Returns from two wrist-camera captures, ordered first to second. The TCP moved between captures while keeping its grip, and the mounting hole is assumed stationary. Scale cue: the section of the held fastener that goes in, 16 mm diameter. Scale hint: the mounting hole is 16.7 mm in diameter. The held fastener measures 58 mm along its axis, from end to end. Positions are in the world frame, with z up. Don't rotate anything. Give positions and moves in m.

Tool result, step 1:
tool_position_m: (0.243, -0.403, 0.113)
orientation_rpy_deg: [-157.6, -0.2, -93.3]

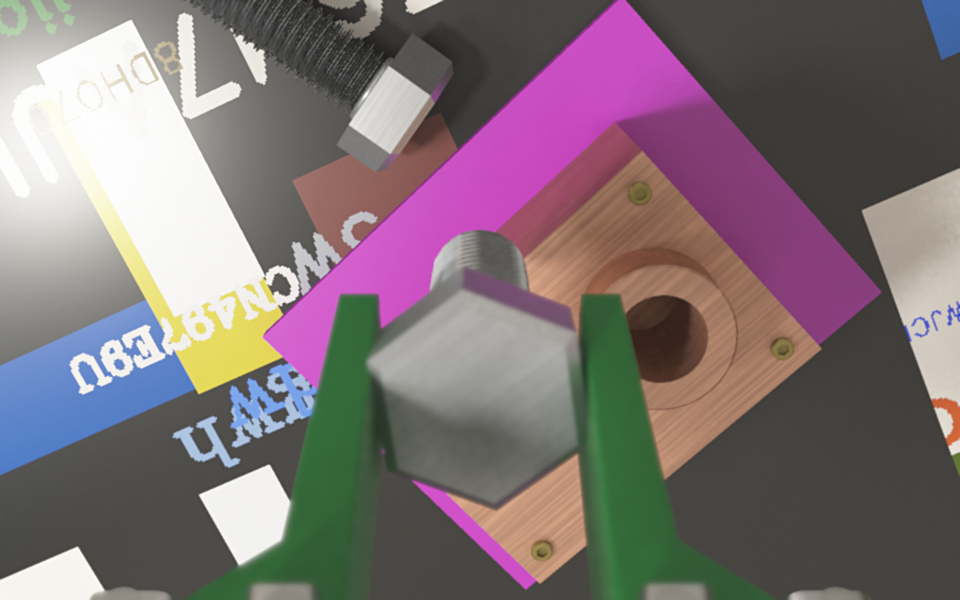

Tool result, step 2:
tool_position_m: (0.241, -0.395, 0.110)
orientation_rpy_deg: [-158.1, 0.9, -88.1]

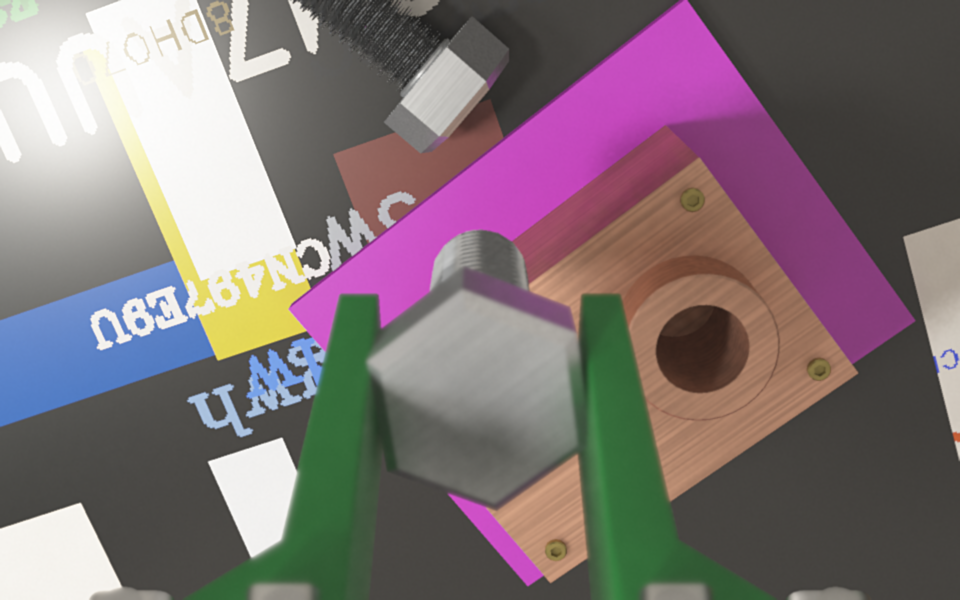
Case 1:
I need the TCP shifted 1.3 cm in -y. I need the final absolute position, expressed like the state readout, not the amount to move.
(0.241, -0.408, 0.110)
